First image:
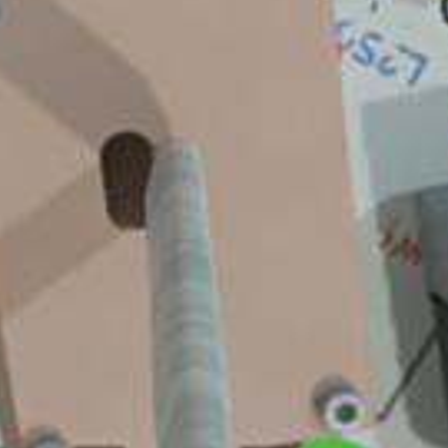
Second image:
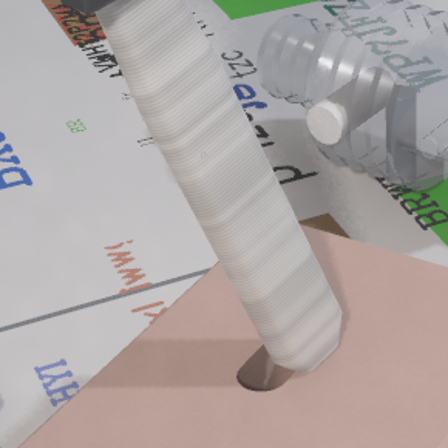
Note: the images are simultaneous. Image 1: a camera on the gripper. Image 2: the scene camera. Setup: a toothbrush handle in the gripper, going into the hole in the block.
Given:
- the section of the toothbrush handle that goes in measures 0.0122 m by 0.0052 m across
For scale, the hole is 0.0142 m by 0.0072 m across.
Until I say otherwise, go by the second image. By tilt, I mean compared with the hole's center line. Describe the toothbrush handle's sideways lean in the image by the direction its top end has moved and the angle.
Left, 19°
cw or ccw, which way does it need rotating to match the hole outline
ccw
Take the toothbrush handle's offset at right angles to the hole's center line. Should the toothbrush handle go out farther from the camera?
Yes
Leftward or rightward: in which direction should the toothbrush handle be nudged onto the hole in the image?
Leftward
